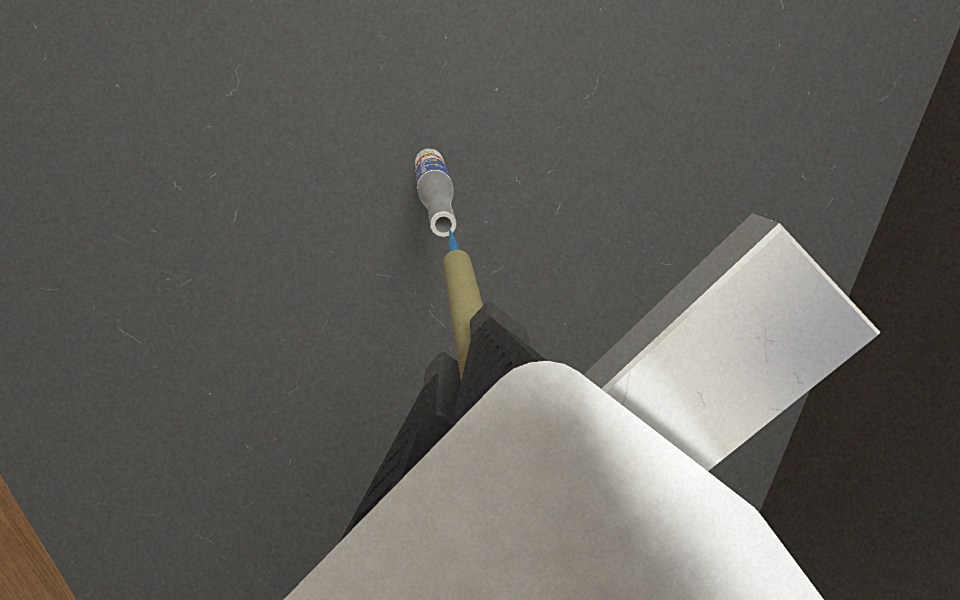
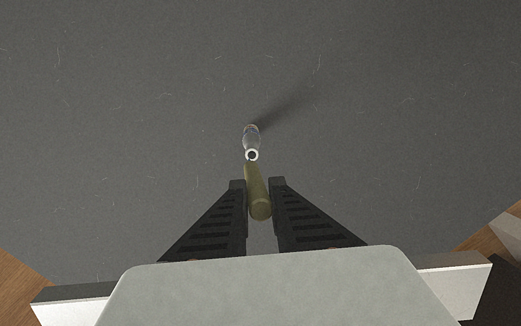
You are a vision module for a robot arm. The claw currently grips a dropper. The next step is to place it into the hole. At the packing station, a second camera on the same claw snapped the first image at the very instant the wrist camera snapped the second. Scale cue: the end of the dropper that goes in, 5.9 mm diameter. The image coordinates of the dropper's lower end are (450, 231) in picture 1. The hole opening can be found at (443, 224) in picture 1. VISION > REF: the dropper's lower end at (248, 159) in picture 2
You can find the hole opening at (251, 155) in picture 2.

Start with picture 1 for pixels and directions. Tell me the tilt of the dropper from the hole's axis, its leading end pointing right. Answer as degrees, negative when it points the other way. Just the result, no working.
1
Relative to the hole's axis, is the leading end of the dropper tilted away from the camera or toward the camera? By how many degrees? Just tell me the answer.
Toward, 4°
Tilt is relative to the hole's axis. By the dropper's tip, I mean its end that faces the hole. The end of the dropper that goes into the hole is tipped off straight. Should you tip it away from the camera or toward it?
away
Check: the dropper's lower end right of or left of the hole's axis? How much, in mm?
Right, 2.2 mm
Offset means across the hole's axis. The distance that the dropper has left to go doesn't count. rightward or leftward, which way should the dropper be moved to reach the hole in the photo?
leftward
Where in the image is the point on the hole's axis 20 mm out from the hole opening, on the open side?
(446, 239)
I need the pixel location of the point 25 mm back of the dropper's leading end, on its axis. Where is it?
(455, 256)
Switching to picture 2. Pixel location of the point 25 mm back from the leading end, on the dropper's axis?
(250, 165)
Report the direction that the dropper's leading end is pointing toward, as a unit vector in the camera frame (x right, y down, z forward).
[-0.09, -0.22, 0.97]
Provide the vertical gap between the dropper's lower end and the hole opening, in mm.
14.5 mm
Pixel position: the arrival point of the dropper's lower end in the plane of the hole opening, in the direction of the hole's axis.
(249, 155)
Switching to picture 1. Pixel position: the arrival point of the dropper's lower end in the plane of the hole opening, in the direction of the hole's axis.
(447, 220)
